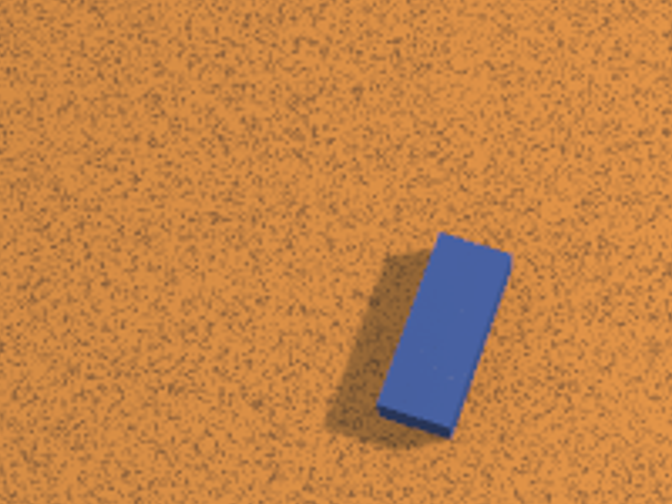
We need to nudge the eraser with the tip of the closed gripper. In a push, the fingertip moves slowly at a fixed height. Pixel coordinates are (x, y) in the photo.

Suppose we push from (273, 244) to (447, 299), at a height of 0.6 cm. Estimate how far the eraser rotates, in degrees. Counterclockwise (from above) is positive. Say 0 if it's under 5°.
-28

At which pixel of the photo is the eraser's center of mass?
(445, 335)

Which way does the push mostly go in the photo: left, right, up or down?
right
